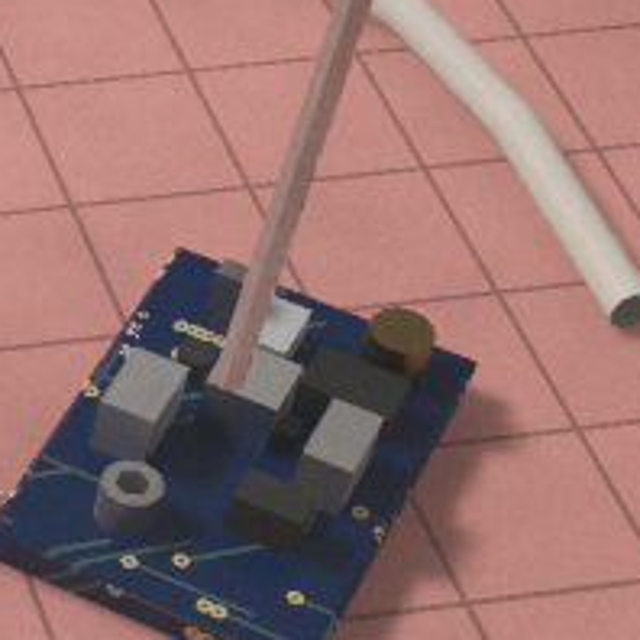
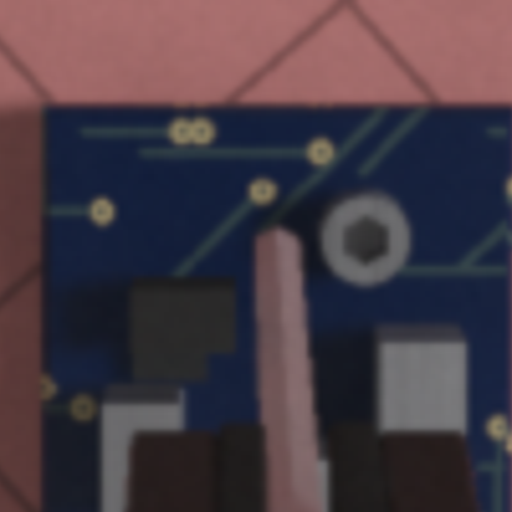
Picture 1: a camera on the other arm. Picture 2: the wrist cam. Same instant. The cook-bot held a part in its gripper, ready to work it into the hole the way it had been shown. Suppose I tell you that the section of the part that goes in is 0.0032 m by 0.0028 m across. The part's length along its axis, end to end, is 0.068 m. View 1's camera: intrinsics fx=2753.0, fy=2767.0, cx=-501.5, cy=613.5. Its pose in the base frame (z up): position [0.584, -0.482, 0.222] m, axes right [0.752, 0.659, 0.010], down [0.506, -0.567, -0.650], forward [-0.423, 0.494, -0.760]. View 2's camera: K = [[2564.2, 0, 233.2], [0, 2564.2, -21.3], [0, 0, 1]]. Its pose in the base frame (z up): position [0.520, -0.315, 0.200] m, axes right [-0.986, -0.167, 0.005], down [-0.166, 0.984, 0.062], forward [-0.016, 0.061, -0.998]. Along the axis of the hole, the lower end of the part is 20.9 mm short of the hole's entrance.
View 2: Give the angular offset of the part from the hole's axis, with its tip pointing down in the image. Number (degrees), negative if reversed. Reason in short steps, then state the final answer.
Tip at (276, 249)
30 mm back along its center line: (286, 408)
If it were straight, that would be at (288, 341)
The difference has a component of 67.7 px down in the image
At about 18.01 px/mm, that's 67.7 / 18.01 = 3.8 mm
Its rear end leans asin(3.8 / 30) = 7° that way, so its tip points up in the image
Final answer: -7
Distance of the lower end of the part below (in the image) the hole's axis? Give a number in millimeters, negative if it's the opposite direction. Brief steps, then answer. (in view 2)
Tip at (276, 249), hole at (366, 240)
Gap along the axis ≈ 20.9 mm
Pushed straight in, it lands at (270, 202)
Its miss has a component of 37.7 px up in the image
Scale that way ≈ 13.3 px/mm
Offset = 37.7 / 13.3 = 2.8 mm
Final answer: -2.8
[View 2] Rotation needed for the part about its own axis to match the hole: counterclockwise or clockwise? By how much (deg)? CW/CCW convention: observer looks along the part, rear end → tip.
Can't tell exactly from this view: somewhere between 4° clockwise and 24° counterclockwise. I'd look again from closer, or from another side.
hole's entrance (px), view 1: (132, 482)
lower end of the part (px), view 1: (227, 383)
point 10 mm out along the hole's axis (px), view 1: (150, 416)
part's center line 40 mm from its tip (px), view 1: (344, 30)
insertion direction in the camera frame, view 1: [-0.01, 0.65, 0.76]
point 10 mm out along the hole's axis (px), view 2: (374, 263)
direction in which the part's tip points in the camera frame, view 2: [0.00, -0.19, 0.98]
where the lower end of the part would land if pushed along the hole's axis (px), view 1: (185, 526)
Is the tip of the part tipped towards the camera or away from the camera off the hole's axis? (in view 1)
towards
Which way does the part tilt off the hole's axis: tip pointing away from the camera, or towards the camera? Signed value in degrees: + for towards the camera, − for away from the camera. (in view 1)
7
